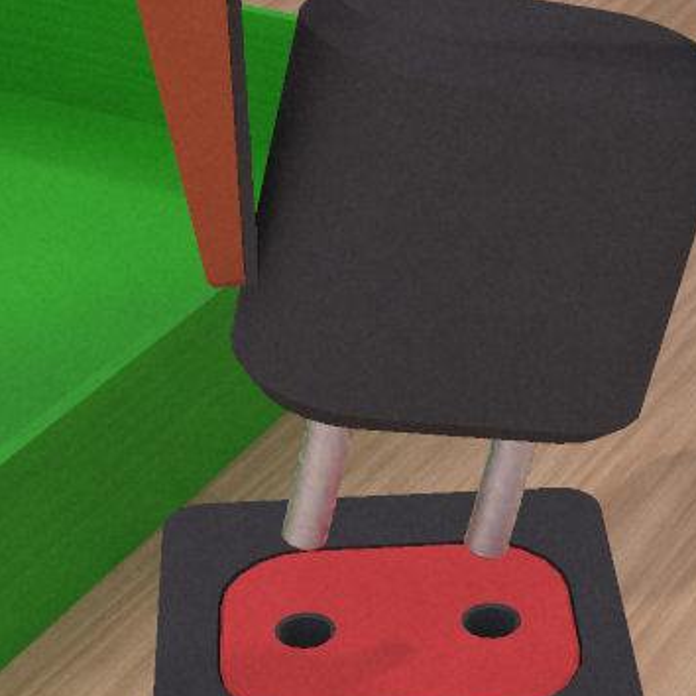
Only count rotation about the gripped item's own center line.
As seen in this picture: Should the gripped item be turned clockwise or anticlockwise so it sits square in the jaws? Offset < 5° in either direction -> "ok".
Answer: clockwise
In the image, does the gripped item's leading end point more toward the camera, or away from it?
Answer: away
